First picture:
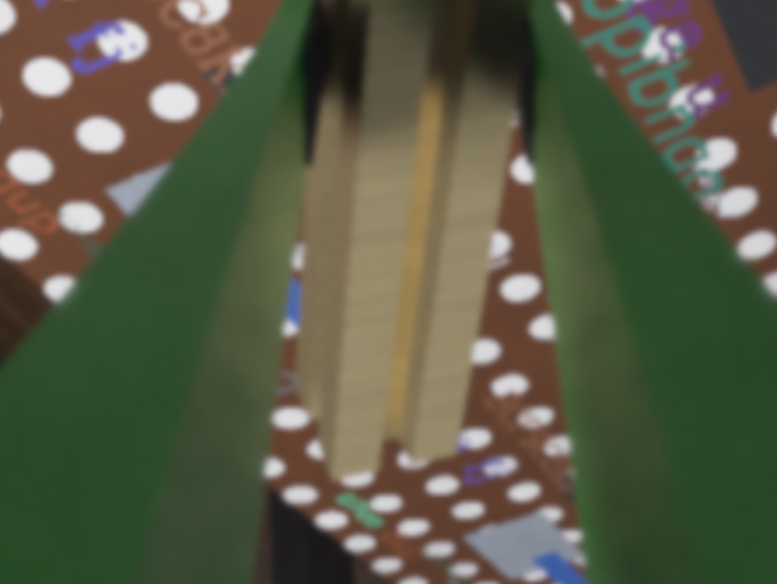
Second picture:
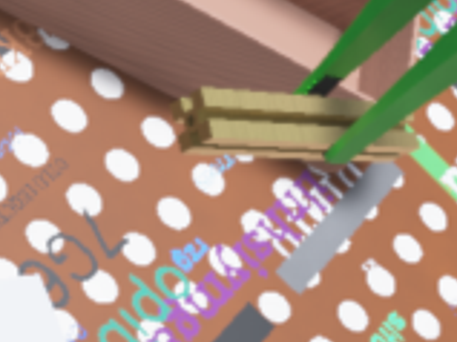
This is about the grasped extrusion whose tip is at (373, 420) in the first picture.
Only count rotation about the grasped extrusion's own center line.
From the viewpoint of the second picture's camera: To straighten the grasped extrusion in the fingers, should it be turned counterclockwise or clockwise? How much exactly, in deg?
Counterclockwise, 19.8°
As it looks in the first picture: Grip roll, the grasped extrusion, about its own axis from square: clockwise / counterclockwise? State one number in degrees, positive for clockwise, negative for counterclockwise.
-19.8
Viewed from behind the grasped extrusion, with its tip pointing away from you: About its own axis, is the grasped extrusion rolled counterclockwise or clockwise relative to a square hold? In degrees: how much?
Counterclockwise, 19.8°
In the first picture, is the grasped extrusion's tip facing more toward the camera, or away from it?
Away
